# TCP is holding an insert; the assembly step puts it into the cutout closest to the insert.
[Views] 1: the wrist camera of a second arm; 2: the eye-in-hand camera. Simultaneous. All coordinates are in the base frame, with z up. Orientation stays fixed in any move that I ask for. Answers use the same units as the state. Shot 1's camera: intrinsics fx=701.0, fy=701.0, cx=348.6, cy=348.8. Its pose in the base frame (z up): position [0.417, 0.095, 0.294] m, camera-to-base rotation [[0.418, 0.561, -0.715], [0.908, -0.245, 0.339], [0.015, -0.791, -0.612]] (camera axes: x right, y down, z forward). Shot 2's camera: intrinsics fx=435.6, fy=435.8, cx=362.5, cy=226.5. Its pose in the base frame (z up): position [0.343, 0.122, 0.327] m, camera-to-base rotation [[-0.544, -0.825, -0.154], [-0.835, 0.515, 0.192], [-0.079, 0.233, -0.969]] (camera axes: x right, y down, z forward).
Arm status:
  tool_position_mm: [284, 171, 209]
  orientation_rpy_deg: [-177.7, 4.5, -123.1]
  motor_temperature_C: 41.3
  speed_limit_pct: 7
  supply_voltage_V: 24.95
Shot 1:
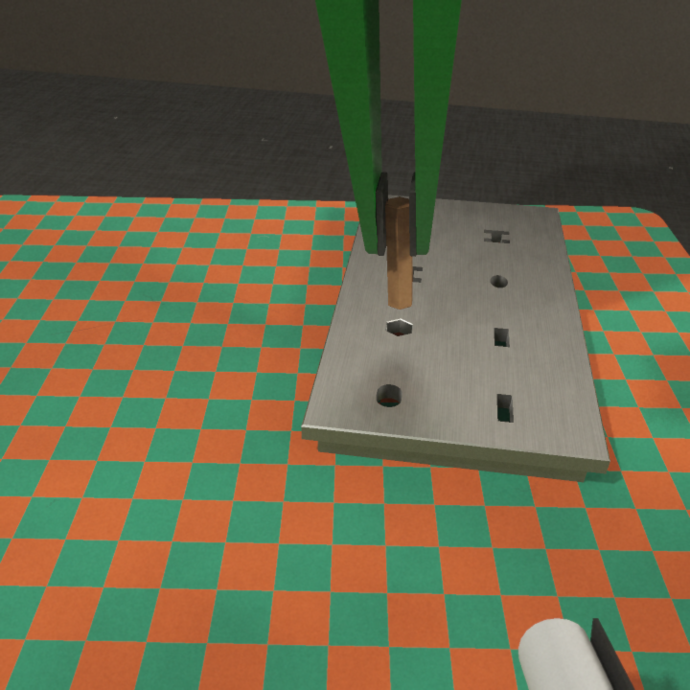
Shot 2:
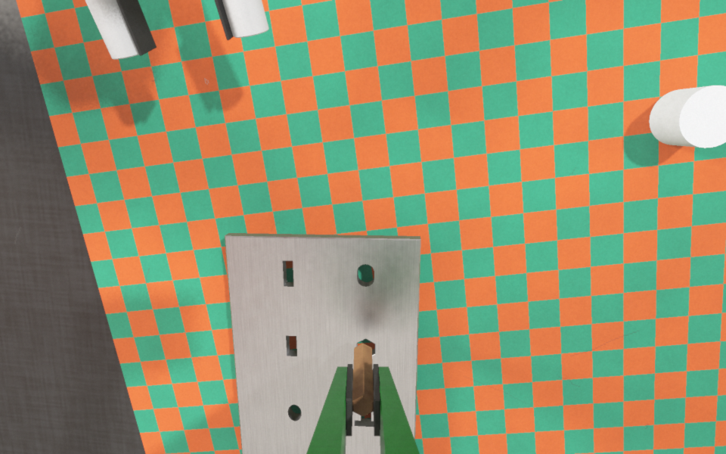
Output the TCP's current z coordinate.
209 mm
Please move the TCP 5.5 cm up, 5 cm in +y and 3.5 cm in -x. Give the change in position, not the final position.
[-35, 50, 55]
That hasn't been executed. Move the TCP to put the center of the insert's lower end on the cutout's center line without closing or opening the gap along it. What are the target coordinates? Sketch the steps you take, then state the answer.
Now at [284, 171, 209]
Move by [-5, 3, 0]
x: 284 - 5 = 279
y: 171 + 3 = 174
z: 209 + 0 = 209
Final answer: [279, 174, 209]
